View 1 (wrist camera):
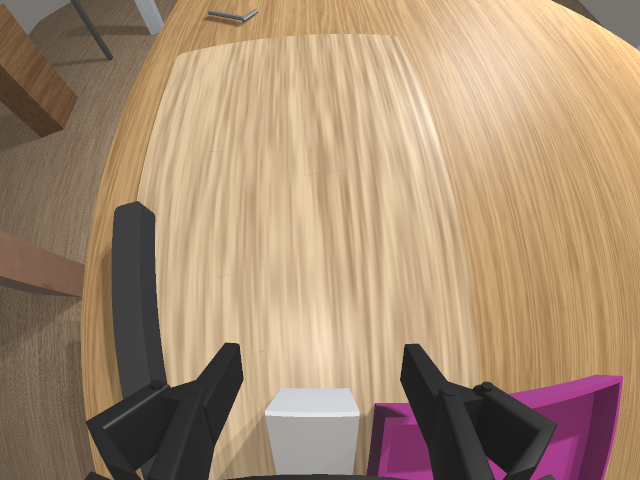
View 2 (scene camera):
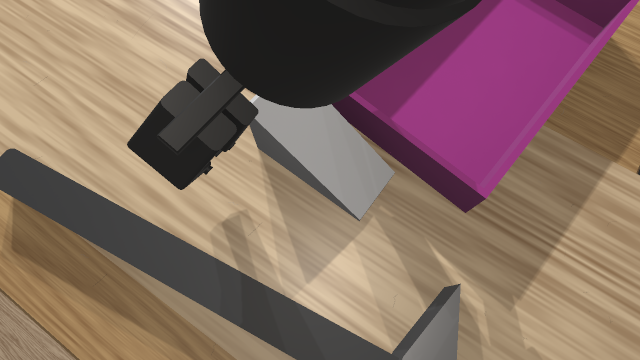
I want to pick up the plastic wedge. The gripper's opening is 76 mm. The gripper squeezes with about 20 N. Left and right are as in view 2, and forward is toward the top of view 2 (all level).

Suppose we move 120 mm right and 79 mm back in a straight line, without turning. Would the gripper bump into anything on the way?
Yes.
